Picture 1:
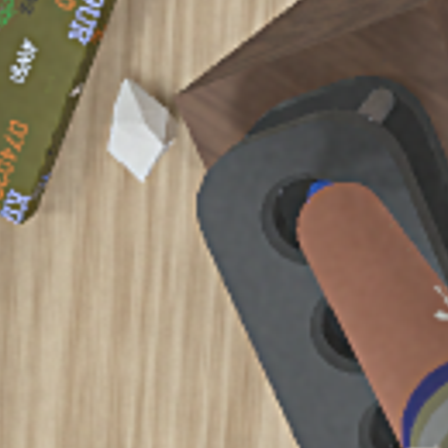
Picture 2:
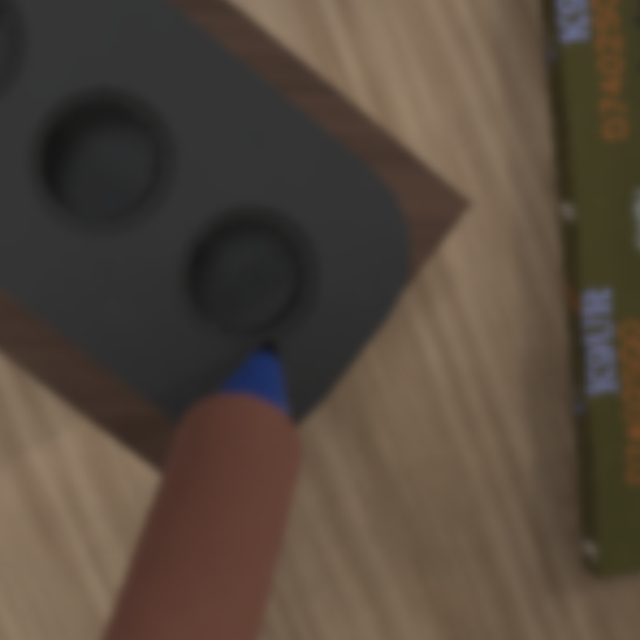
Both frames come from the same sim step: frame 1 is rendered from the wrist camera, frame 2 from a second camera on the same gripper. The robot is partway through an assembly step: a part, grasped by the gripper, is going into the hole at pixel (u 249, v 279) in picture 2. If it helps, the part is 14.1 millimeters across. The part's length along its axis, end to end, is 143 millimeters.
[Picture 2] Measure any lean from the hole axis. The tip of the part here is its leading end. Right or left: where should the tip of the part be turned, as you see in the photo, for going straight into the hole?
left
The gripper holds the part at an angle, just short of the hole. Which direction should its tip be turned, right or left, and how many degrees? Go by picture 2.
Left, 19.9 degrees
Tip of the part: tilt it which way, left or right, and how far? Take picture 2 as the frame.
19.9° to the left
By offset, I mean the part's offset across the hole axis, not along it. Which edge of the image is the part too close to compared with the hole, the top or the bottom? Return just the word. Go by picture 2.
bottom
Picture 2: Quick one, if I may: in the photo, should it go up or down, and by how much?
Up, 7.8 mm
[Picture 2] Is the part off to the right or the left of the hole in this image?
The right
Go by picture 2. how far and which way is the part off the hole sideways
2.2 mm right
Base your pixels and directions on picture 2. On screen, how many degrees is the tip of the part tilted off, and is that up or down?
17.3°, up
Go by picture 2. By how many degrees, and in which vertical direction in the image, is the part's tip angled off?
17.3° up
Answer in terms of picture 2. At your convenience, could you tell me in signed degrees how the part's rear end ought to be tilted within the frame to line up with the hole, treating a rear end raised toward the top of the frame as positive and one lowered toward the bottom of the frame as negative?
+17.3°
